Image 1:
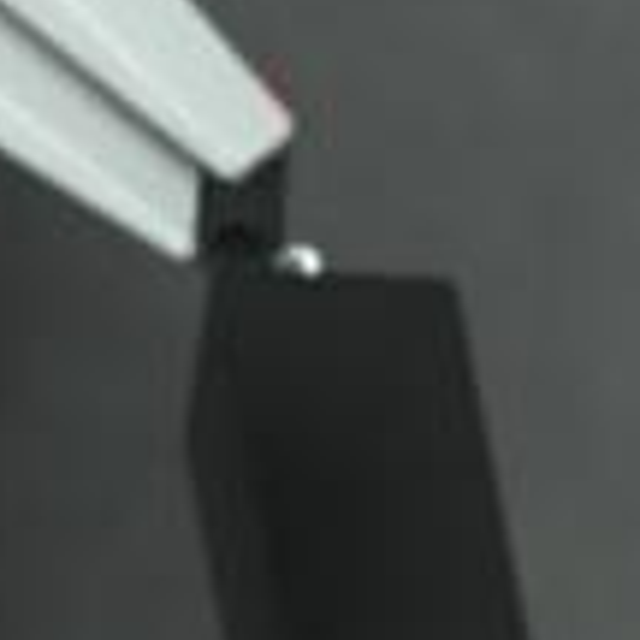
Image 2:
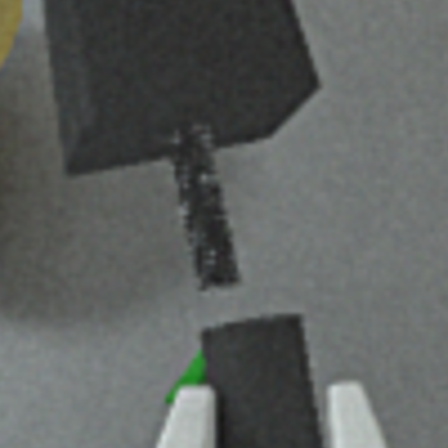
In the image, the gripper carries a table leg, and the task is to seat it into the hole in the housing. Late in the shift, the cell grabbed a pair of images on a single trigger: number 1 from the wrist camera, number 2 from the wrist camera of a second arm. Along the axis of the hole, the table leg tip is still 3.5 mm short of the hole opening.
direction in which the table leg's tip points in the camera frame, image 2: [0.23, 0.93, -0.27]
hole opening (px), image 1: [238, 246]
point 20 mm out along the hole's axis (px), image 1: [232, 351]
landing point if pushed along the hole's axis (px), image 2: [226, 322]
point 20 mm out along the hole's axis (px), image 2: [221, 147]
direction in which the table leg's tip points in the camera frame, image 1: [-0.20, -0.65, 0.73]
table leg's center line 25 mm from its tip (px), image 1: [323, 398]

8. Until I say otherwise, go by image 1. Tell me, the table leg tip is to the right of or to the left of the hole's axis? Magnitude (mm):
7.4 mm right

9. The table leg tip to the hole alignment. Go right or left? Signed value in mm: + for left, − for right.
7.4
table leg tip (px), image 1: [296, 265]
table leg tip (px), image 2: [221, 292]
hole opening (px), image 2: [250, 322]
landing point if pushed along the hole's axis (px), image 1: [296, 248]
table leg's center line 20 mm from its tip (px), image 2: [186, 130]

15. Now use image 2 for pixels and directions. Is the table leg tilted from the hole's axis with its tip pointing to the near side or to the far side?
near side

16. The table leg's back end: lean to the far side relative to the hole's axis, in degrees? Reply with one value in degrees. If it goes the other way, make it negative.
6.8
